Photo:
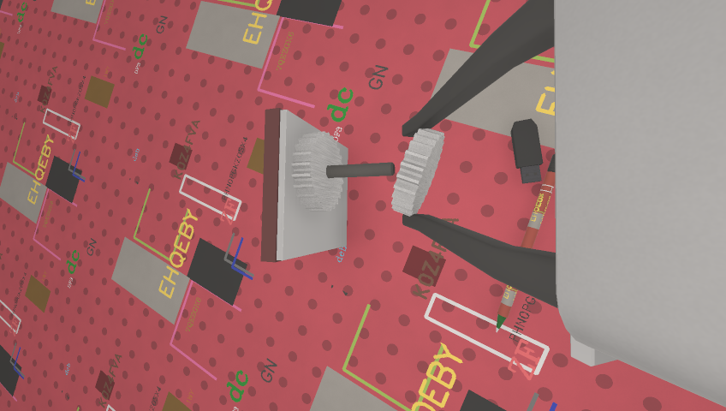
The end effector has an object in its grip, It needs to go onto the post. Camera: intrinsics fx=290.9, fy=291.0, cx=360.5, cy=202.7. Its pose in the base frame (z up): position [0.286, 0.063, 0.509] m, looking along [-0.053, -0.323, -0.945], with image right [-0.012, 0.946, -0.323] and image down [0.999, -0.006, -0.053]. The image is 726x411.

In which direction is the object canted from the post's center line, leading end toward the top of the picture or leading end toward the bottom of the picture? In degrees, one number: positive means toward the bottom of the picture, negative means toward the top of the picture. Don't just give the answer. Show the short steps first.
Leading end at x=409, y=169
10 mm back along its center line: x=424, y=175
If it were straight, that would be at x=425, y=169
The difference has a component of 5.8 px toward the bottom of the picture
At about 1.66 px/mm, that's 5.8 / 1.66 = 3.5 mm
Its tail end leans asin(3.5 / 10) = 20° that way, so its leading end points toward the top of the picture
So: -20
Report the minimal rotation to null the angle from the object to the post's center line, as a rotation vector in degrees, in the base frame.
[1, 0, 21]
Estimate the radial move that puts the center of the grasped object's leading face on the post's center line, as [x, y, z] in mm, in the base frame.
[-1.1, 0.0, -0.2]
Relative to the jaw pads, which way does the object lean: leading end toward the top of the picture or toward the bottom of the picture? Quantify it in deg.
21° up
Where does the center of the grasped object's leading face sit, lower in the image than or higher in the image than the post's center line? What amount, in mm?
1.0 mm lower
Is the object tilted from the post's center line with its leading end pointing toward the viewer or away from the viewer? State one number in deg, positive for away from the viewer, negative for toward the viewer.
3
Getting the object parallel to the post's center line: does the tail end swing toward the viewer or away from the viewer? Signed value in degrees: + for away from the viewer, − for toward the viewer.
3
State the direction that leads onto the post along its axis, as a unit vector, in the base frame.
[0.00, -1.00, 0.00]
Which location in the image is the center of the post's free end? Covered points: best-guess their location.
x=393, y=168
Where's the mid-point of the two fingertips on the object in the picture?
x=408, y=175
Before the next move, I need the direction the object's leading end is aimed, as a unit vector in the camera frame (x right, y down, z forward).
[-0.88, -0.35, 0.31]
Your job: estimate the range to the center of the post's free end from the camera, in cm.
18.5 cm
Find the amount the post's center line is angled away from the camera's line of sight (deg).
78
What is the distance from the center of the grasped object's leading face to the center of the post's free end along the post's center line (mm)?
9.6
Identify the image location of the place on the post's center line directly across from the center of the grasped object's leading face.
x=409, y=168
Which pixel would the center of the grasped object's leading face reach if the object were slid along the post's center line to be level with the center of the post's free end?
x=393, y=170
